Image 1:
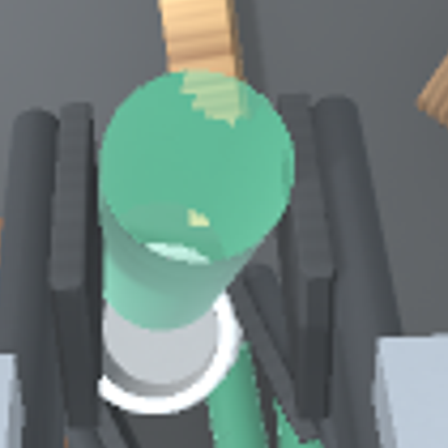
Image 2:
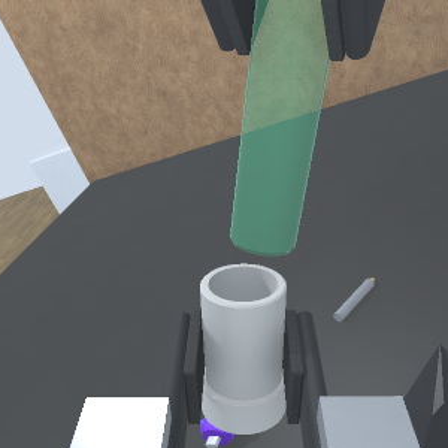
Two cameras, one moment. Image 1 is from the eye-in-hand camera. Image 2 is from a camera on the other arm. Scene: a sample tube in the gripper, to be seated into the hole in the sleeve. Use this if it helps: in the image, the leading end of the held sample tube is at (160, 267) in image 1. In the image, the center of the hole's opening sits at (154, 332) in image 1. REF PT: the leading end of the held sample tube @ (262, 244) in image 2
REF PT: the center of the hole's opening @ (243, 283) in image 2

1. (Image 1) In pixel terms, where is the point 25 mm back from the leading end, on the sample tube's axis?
(174, 230)
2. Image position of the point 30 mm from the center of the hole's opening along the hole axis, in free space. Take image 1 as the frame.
(144, 344)
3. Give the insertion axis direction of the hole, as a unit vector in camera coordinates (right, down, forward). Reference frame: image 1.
[0.03, 0.01, 1.00]
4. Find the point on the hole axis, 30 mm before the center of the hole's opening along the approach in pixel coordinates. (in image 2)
(242, 135)
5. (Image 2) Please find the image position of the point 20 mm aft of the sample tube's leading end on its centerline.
(276, 146)
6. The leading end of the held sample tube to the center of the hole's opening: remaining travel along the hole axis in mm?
6 mm
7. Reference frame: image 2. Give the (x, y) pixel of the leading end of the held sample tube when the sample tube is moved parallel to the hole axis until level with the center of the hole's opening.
(261, 269)
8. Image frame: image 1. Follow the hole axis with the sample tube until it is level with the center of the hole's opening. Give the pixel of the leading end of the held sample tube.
(162, 267)
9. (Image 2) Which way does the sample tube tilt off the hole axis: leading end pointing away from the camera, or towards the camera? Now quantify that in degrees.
5° towards
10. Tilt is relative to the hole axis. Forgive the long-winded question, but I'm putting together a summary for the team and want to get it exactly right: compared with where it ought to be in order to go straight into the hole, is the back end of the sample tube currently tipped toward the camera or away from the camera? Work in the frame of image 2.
Away
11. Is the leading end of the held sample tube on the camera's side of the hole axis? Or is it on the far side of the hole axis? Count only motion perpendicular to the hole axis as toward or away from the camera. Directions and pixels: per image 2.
Far side
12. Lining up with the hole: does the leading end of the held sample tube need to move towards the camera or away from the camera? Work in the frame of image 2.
Towards
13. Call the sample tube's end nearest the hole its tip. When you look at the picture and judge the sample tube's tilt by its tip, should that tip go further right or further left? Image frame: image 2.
The tip should go further right.
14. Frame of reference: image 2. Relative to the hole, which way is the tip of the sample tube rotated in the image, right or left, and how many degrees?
Left, 7 degrees
